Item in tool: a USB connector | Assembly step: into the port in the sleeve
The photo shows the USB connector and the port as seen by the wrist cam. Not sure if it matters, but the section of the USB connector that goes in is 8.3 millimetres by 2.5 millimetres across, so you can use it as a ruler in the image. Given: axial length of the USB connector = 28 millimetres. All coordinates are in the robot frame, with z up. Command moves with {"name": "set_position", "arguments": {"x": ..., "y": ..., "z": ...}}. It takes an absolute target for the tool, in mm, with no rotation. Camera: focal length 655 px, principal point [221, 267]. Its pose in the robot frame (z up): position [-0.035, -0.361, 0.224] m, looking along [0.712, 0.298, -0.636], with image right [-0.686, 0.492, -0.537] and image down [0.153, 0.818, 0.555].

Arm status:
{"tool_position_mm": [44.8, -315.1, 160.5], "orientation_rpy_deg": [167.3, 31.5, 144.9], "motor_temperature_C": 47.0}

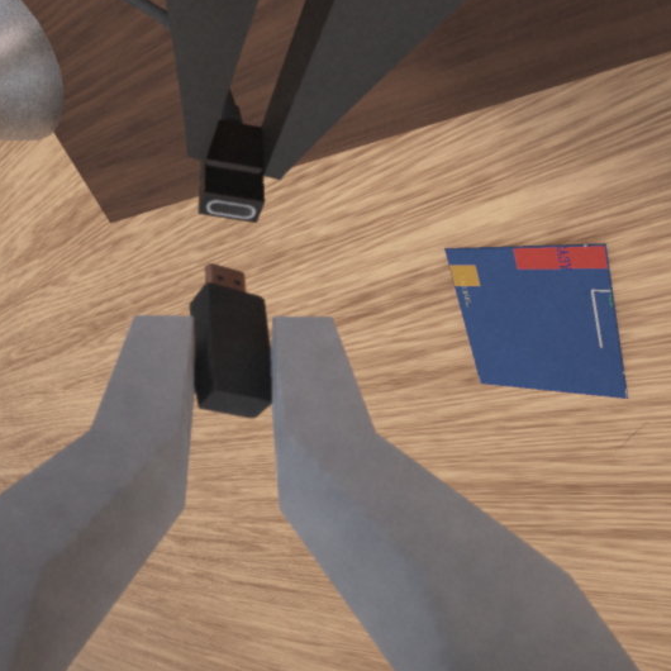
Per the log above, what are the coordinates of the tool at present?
[44.8, -315.1, 160.5]
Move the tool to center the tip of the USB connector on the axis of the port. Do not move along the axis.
{"name": "set_position", "arguments": {"x": 40.6, "y": -318.3, "z": 160.7}}
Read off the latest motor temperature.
47.0 C
